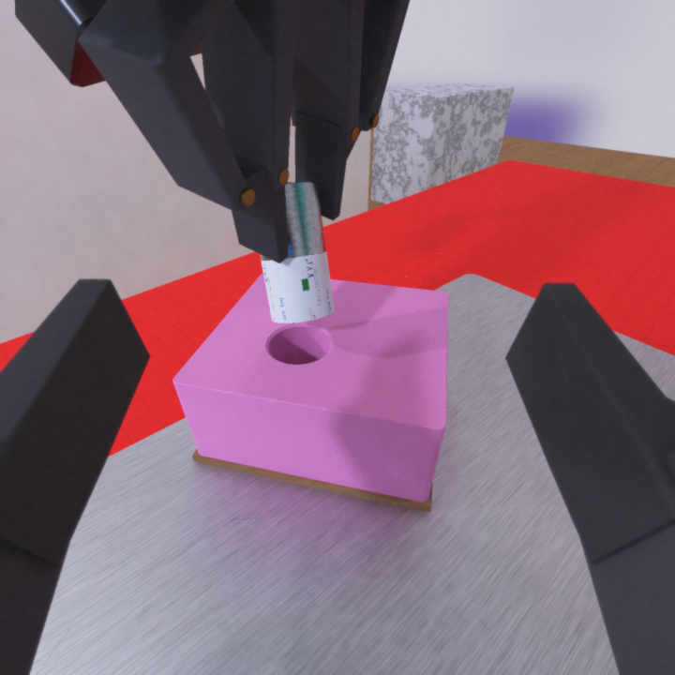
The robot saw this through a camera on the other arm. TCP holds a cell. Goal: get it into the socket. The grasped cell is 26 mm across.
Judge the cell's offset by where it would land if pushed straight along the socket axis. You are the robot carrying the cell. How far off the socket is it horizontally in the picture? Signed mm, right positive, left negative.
+2.5 mm

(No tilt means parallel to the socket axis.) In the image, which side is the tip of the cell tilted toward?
Right

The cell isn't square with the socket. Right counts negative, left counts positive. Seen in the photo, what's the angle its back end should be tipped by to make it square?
-5°

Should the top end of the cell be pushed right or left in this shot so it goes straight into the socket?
Right.

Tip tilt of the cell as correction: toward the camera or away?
As correction, the tip should be tilted 22° away from the camera.
